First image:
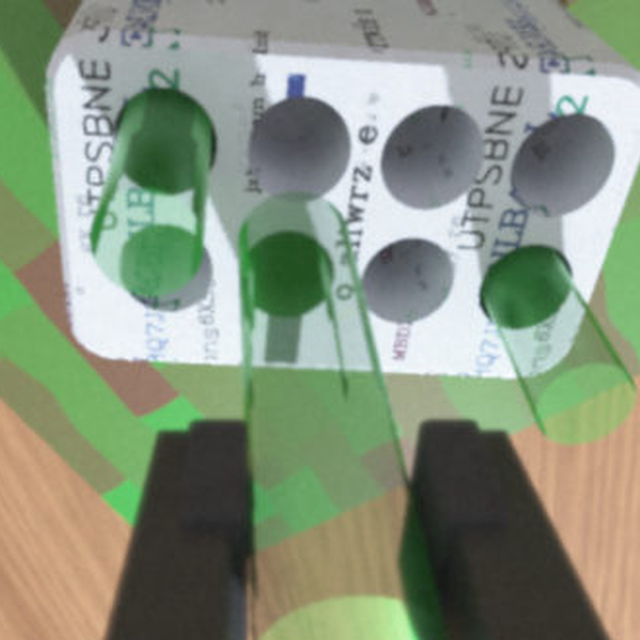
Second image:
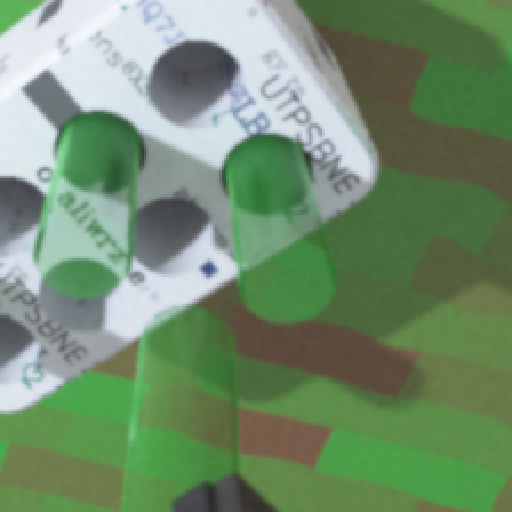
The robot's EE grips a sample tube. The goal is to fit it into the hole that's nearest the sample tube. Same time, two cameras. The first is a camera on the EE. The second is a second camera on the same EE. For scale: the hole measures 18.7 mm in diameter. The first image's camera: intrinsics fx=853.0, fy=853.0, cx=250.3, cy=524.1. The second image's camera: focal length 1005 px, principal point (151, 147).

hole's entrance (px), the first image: (299, 151)
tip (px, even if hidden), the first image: (293, 243)
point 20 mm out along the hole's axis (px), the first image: (305, 196)
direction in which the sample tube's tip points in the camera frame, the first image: [-0.03, -0.70, 0.71]
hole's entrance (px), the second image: (171, 237)
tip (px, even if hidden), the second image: (187, 342)
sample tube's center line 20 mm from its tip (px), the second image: (185, 417)
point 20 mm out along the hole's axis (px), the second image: (171, 288)
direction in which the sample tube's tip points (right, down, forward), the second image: [0.05, -0.40, 0.92]
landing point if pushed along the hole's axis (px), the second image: (185, 231)
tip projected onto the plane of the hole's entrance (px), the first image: (282, 146)

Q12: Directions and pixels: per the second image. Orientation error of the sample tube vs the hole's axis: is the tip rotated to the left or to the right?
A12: right

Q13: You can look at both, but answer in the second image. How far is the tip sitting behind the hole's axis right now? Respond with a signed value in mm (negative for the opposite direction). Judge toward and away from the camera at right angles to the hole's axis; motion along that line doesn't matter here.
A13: -1.2

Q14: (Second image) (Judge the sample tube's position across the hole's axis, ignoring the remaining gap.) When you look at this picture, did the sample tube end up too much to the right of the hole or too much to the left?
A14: right

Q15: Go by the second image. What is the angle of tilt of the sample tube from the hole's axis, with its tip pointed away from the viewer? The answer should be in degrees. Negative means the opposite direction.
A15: 1

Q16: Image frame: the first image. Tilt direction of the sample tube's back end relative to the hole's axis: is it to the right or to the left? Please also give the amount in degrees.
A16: 1 degree right
